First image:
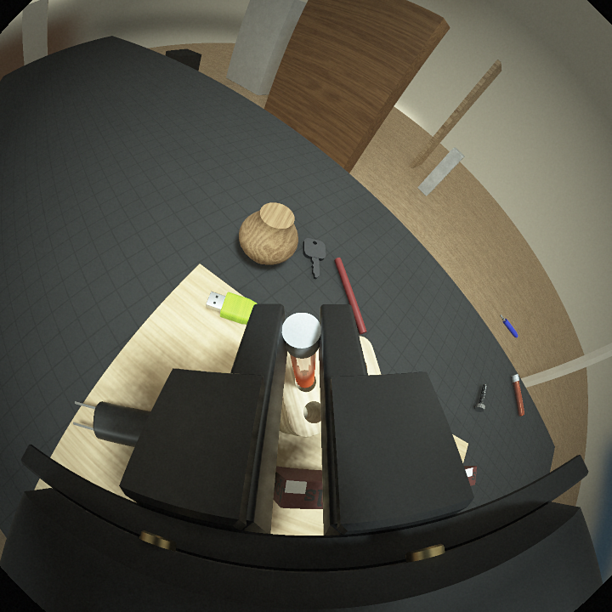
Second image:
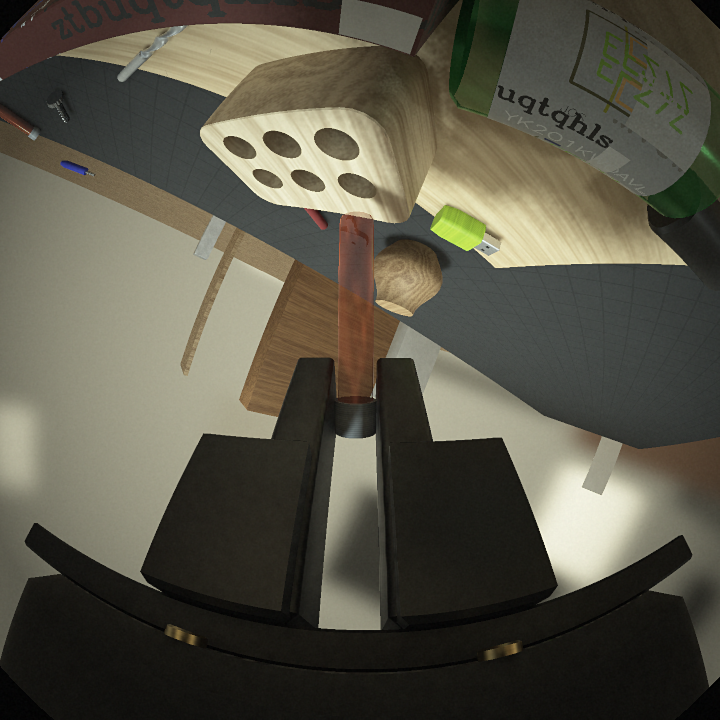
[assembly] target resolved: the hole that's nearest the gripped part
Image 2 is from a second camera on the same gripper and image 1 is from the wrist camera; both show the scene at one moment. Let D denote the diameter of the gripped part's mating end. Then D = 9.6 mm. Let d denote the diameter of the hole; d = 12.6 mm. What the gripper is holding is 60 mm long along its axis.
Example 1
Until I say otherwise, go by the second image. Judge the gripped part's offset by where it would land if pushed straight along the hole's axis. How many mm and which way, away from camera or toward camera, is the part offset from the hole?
1.9 mm toward the camera.

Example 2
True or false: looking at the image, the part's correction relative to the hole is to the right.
False

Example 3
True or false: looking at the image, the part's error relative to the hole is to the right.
True

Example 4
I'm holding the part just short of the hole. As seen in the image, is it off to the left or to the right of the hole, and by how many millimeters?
To the right, 4.1 mm

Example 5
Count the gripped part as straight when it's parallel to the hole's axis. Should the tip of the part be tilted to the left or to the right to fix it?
The tip should be tilted to the right.

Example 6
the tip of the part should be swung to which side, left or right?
right
